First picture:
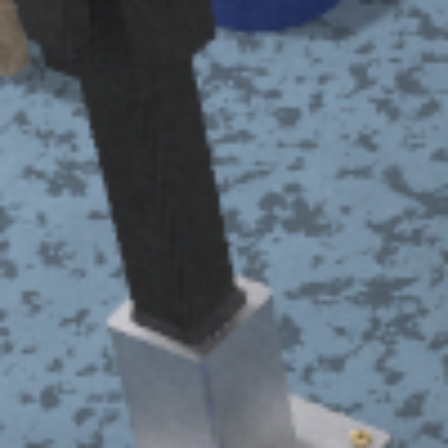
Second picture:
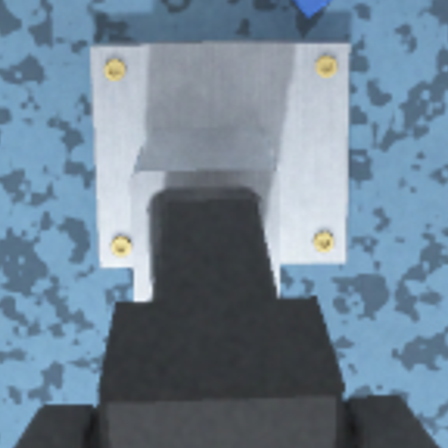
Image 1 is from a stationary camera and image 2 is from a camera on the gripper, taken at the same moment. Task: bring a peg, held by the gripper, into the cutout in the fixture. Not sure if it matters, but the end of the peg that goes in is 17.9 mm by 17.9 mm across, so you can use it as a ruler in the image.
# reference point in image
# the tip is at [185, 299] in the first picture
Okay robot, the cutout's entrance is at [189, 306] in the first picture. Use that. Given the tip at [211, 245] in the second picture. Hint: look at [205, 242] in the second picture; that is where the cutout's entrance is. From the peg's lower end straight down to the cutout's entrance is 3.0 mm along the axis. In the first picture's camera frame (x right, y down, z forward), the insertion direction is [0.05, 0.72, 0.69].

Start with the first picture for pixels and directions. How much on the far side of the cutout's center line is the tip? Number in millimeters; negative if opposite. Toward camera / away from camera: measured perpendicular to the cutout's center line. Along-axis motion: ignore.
-0.9
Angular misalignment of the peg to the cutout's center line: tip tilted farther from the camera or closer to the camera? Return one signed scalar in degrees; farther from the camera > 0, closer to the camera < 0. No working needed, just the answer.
0
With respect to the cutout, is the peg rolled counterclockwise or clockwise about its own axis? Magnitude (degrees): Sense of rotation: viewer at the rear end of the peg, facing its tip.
0°
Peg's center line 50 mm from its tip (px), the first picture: [146, 120]
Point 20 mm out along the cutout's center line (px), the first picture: [175, 237]
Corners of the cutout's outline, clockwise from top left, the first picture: [125, 318], [181, 266], [252, 294], [197, 347]
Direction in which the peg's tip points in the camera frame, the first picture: [0.06, 0.72, 0.69]
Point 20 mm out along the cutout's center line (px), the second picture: [205, 274]
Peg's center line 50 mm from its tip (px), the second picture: [215, 342]
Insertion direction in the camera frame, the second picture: [-0.11, -0.40, 0.91]
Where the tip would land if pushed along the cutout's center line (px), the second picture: [211, 241]
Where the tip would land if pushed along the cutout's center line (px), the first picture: [187, 309]
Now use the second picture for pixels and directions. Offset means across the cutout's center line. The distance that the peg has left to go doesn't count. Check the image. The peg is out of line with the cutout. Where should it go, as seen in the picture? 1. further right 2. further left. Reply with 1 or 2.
2
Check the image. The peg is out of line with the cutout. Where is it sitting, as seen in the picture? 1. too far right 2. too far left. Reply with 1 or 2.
1
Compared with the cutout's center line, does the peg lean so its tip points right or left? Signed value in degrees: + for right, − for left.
-1
